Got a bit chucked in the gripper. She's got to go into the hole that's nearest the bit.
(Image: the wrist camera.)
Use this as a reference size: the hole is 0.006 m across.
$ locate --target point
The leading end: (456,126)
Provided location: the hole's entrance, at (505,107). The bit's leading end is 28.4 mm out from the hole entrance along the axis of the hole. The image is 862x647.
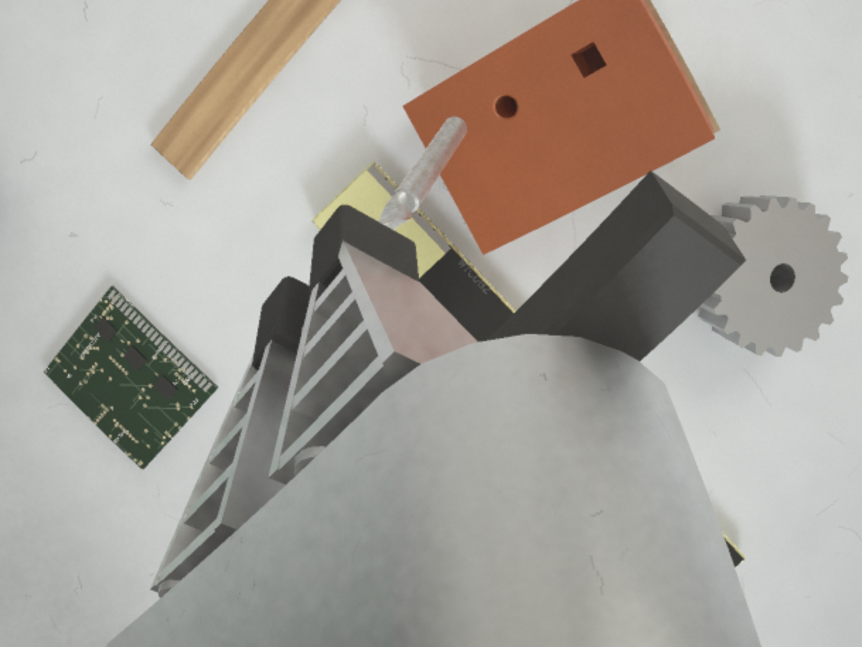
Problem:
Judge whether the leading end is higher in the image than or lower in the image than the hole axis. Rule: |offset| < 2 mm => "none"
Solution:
none
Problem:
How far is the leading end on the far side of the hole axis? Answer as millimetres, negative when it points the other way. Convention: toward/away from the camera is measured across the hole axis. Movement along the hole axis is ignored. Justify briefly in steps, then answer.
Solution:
Leading end at (456,126), hole at (505,107)
Gap along the axis ≈ 28.4 mm
Pushed straight in, it lands at (490,113)
Its miss has a component of 16.3 px further from the camera
Scale that way ≈ 3.67 px/mm
Offset = 16.3 / 3.67 = 4.4 mm
Answer: 4.4
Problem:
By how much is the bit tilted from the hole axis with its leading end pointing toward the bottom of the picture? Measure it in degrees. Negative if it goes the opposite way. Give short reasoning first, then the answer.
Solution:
Leading end at (456,126)
30 mm back along its center line: (409,195)
If it were straight, that would be at (406,145)
The difference has a component of 47.7 px toward the bottom of the picture
At about 5.24 px/mm, that's 47.7 / 5.24 = 9.1 mm
Its tail end leans asin(9.1 / 30) = 18° that way, so its leading end points toward the top of the picture
Answer: -18
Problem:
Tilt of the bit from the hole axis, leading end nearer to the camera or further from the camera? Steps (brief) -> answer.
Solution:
Leading end at (456,126)
30 mm back along its center line: (409,195)
If it were straight, that would be at (406,145)
The difference has a component of 18.8 px further from the camera
At about 4.77 px/mm, that's 18.8 / 4.77 = 3.9 mm
Its tail end leans asin(3.9 / 30) = 7° that way, so its leading end points nearer to the camera
Answer: nearer
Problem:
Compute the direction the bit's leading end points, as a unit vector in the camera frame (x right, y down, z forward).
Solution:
[0.40, -0.50, 0.77]
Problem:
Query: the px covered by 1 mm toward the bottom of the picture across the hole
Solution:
3.9
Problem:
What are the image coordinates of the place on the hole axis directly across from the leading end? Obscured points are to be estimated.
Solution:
(473,119)
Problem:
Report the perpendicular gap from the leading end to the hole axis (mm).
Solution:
4.5
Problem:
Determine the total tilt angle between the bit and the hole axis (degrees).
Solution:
19
